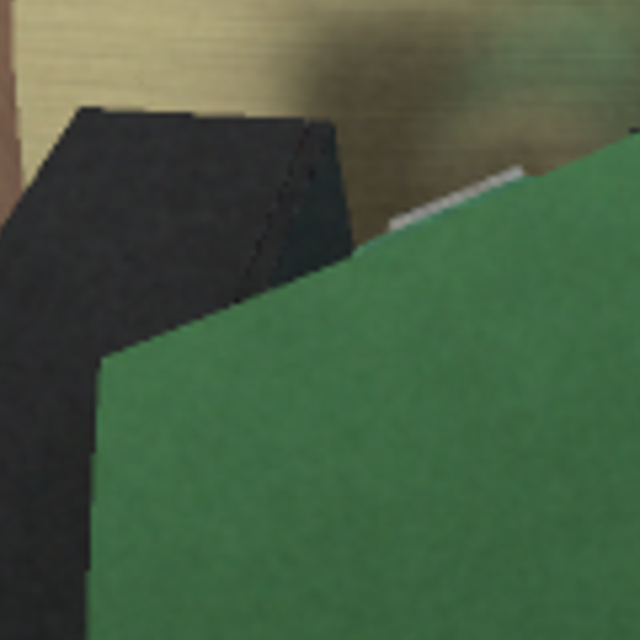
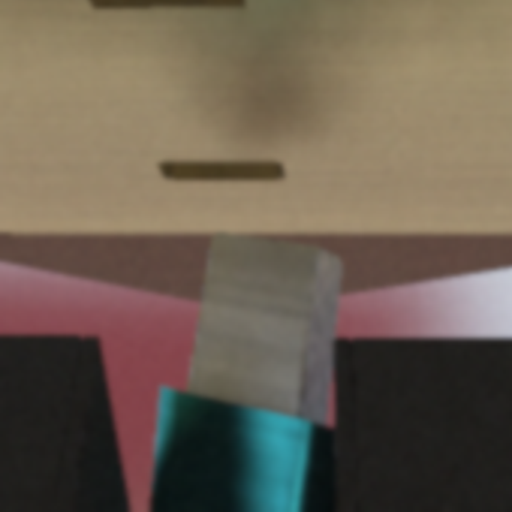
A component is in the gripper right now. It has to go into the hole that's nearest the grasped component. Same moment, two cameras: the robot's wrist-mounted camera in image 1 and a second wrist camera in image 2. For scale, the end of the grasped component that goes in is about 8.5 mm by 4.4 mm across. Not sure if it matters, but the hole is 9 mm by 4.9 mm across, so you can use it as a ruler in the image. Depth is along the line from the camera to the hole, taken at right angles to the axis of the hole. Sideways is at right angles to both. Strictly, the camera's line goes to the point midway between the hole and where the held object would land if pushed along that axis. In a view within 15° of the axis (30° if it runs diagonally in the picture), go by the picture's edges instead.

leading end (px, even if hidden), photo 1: (469, 227)
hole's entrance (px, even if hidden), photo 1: (548, 224)
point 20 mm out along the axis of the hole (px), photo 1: (498, 360)
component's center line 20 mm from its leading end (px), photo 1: (467, 341)
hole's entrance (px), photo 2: (221, 170)
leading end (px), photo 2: (277, 244)
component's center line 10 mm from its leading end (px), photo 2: (250, 442)
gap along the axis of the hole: 4 mm
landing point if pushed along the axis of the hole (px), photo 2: (277, 174)
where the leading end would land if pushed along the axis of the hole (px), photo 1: (480, 205)

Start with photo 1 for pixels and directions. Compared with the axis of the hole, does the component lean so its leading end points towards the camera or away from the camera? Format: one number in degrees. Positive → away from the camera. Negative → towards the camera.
8

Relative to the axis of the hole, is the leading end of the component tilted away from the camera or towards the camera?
away

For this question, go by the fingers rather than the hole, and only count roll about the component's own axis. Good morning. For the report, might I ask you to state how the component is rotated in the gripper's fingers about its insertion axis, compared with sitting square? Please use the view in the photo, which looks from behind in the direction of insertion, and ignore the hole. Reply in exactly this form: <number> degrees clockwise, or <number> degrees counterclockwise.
24 degrees counterclockwise

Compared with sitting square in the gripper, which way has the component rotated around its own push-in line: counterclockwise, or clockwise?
It has rotated counterclockwise, by 24 degrees.

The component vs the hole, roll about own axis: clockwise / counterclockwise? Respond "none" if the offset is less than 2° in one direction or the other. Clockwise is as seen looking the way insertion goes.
counterclockwise

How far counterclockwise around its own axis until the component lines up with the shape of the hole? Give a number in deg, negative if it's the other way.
-23

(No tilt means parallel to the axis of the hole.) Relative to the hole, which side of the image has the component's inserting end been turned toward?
Left

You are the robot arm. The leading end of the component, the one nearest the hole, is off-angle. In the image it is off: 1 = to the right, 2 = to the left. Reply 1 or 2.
2
